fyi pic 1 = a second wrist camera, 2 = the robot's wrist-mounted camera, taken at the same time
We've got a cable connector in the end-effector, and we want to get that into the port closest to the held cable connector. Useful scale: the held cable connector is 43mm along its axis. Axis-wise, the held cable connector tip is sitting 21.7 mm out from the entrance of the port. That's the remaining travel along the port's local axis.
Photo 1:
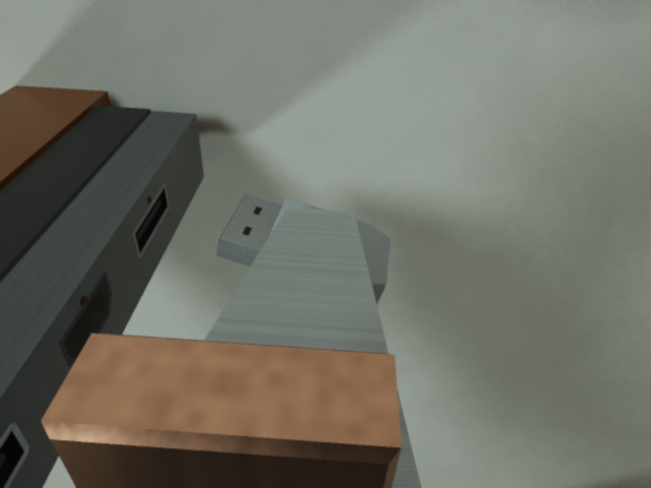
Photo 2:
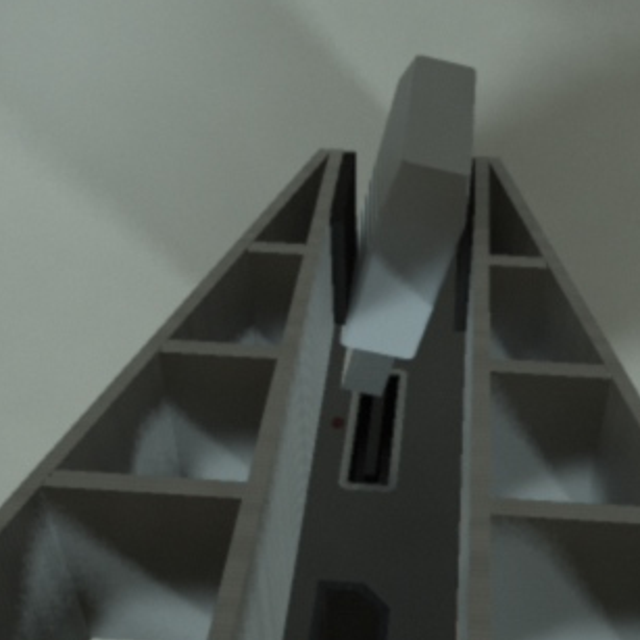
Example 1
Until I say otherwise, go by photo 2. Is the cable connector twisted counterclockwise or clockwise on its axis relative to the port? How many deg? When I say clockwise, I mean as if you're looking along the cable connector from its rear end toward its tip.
0 deg
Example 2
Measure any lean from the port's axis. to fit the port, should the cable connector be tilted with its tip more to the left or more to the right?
right
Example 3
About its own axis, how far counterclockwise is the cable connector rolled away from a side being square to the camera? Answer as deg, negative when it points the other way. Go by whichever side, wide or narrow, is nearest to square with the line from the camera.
+8
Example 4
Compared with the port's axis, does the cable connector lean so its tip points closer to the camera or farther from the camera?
farther
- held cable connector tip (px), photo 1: (231, 222)
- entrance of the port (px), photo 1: (152, 218)
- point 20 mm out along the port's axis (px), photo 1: (226, 223)
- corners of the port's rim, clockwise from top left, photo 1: (164, 187), (167, 206), (139, 254), (134, 233)
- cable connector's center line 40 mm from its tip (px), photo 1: (373, 267)
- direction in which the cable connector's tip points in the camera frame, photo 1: [-0.95, -0.30, -0.03]
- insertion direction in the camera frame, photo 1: [-1.00, -0.07, 0.02]
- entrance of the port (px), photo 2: (374, 425)
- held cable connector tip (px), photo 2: (369, 331)
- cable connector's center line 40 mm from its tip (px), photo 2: (435, 129)
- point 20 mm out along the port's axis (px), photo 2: (374, 337)
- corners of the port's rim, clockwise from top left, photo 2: (362, 372), (400, 374), (388, 485), (346, 483)
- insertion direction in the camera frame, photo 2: [-0.03, 0.80, 0.60]
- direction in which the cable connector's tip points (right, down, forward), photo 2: [-0.24, 0.70, 0.68]
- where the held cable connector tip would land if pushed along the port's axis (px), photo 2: (369, 428)
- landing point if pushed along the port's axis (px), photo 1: (151, 217)
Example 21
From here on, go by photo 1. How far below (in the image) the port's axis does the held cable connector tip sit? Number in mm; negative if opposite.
-0.3
